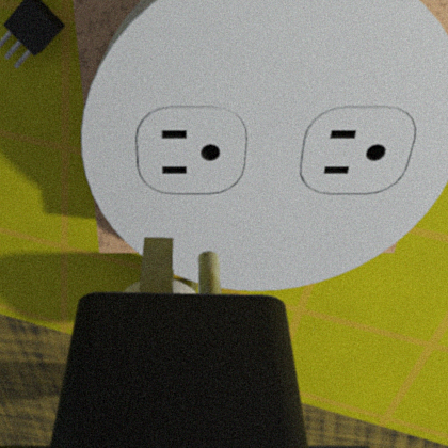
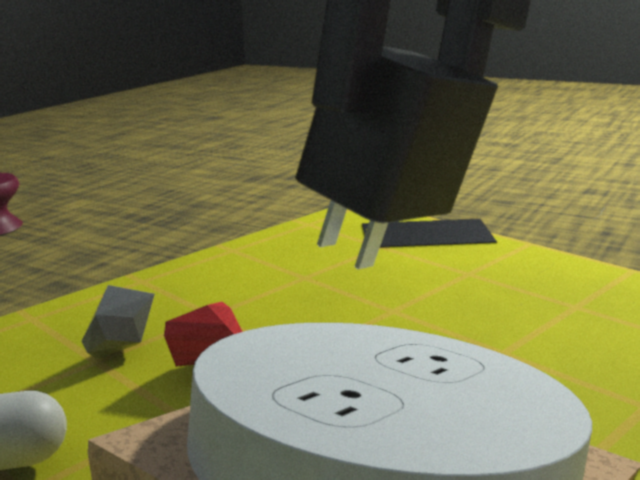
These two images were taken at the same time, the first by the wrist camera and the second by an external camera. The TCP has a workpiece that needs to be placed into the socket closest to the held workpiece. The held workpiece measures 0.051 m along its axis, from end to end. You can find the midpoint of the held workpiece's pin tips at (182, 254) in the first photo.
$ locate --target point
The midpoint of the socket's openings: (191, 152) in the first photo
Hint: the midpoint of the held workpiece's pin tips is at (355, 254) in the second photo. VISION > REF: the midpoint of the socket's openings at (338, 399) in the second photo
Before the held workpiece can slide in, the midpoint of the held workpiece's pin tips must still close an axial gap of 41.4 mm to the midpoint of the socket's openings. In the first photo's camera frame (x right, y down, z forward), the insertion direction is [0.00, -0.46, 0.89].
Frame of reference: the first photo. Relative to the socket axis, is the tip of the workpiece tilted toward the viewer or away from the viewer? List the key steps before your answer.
If it were straight, the workpiece would be seen about 43° from end-on
It's seen about 58° from end-on
Its rear end leans 58 - 43 = 15° away from the viewer, so its tip points toward the viewer
Answer: Toward
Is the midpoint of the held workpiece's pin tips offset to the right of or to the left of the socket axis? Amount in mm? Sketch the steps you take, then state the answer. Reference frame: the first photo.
Tip at (182, 254), socket at (191, 152)
Gap along the axis ≈ 41.4 mm
Pushed straight in, it lands at (181, 158)
Its miss has a component of 9.8 px to the left
Scale that way ≈ 3.27 px/mm
Offset = 9.8 / 3.27 = 3.0 mm
Answer: 3.0 mm left
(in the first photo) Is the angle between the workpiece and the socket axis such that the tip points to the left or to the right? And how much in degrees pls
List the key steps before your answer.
Tip at (182, 254)
30 mm back along its center line: (180, 405)
If it were straight, that would be at (184, 383)
The difference has a component of 5.1 px to the left
At about 5.86 px/mm, that's 5.1 / 5.86 = 0.9 mm
Its rear end leans asin(0.9 / 30) = 2° that way, so its tip points to the right
Answer: 2° right
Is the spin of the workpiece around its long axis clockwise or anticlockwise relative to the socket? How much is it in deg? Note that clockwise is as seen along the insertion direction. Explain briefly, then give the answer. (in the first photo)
Across its tip, its midline runs from (146, 254) to (219, 255)
Matched to the socket, that would run from (146, 254) to (219, 255)
So it's rolled about 0°
Answer: 0°
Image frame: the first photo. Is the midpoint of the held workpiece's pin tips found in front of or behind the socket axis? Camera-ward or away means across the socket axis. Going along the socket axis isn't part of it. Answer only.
Behind
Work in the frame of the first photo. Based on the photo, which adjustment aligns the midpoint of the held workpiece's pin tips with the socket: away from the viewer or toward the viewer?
Toward
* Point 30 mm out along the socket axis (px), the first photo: (194, 215)
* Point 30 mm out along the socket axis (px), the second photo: (350, 293)
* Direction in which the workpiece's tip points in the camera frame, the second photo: [-0.28, 0.90, 0.33]
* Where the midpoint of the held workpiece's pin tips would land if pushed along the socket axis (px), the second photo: (338, 404)
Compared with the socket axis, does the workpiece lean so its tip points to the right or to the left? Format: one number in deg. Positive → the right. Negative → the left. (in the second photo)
-11
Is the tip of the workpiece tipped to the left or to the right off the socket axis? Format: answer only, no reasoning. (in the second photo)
Left
